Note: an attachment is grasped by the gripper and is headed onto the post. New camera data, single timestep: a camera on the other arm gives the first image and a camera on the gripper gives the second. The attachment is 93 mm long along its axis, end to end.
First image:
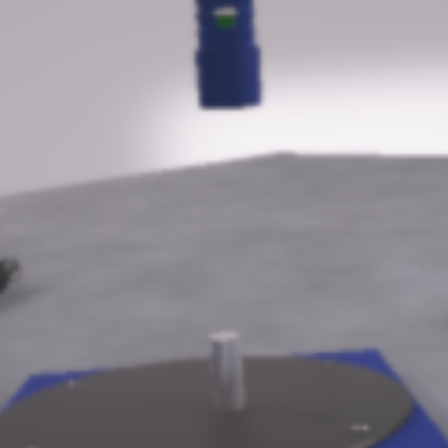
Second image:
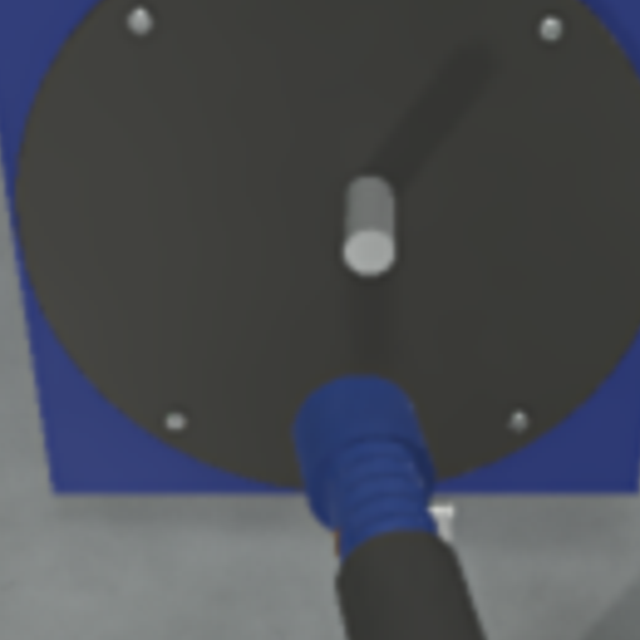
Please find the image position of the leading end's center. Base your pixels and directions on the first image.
[230, 105]
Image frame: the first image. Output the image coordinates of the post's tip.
[224, 335]
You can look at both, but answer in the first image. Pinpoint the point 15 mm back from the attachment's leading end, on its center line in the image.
[227, 50]
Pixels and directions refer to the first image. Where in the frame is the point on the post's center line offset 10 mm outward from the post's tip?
[221, 304]
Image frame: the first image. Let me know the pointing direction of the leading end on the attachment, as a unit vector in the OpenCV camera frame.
[0.06, 0.88, 0.48]
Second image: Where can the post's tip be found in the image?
[369, 252]
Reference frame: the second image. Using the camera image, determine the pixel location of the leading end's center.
[354, 426]
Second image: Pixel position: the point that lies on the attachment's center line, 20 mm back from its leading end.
[377, 507]
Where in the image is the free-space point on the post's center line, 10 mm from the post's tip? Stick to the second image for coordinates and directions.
[369, 277]
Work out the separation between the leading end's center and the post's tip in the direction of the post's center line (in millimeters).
67.7
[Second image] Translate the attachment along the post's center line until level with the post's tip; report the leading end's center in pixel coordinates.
[356, 219]
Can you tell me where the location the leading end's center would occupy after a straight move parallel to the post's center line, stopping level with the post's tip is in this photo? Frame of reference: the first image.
[246, 332]
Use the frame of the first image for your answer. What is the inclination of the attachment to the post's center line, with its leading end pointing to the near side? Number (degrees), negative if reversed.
-9.8
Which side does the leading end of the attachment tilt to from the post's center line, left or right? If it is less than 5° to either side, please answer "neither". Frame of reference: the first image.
neither
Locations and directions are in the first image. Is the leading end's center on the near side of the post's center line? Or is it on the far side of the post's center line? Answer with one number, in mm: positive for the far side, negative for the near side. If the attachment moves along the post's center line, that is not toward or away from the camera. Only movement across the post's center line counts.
2.5
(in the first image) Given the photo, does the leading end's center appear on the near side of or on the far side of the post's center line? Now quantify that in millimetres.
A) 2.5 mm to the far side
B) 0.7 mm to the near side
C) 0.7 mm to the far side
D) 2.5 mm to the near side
A
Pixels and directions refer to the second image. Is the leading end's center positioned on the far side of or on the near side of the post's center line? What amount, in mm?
7.2 mm to the near side
